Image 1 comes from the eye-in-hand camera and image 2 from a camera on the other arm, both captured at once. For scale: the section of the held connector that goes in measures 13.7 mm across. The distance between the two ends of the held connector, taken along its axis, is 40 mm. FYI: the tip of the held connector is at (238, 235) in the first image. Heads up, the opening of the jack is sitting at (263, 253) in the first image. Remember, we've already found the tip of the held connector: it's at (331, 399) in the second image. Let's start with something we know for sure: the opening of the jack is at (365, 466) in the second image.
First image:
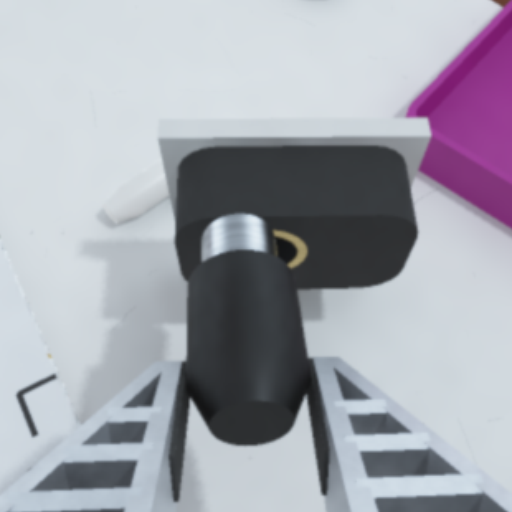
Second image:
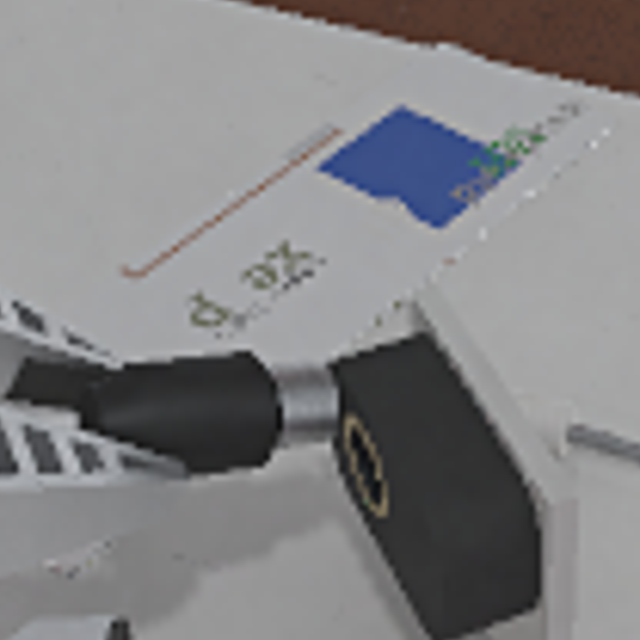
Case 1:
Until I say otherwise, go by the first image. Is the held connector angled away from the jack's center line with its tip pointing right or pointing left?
Left
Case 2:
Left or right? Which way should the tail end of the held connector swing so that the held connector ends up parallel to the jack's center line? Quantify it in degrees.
3° left
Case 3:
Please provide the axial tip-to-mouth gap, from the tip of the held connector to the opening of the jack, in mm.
3
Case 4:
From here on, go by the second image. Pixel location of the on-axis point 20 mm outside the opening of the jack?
(251, 504)
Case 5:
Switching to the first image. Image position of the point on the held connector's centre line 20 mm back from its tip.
(244, 315)
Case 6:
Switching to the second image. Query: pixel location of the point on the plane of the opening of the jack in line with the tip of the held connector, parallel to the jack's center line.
(350, 393)
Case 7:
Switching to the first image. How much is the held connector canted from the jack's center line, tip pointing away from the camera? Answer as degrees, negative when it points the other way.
16
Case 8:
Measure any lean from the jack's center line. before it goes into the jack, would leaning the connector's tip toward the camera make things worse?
no
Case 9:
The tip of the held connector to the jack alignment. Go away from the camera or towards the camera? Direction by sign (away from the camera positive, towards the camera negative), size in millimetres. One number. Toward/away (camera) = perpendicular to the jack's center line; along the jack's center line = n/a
12
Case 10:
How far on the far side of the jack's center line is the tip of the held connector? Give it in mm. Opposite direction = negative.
-12
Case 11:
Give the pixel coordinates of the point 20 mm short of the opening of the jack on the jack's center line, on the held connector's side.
(267, 342)
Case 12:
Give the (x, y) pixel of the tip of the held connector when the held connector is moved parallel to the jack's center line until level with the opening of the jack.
(238, 220)
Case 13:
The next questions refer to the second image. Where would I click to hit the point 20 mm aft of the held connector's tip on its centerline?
(217, 413)
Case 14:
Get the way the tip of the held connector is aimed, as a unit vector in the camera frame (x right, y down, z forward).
[0.84, -0.11, 0.54]
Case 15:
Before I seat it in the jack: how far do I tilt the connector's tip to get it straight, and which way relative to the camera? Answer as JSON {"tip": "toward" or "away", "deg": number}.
{"tip": "toward", "deg": 14}
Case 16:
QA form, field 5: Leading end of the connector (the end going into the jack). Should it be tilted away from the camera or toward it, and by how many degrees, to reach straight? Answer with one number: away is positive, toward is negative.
-14°
